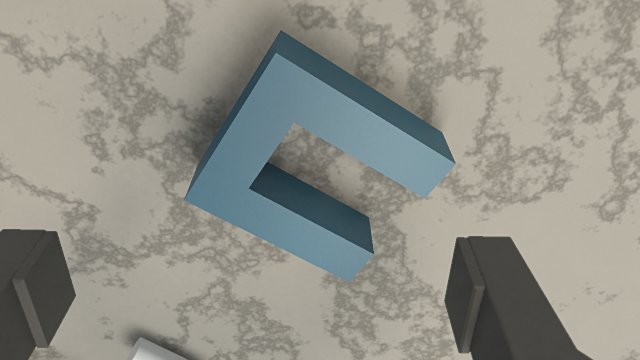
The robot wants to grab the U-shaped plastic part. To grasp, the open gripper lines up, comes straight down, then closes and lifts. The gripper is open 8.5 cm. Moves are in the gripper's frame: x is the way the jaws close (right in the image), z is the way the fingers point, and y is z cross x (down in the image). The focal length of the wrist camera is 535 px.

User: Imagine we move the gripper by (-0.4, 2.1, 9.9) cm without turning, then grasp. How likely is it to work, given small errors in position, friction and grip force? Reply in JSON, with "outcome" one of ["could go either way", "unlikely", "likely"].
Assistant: {"outcome": "unlikely"}

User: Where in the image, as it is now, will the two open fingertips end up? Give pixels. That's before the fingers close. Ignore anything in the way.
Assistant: (169, 139) and (381, 143)

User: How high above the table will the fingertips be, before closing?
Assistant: 1.3 cm
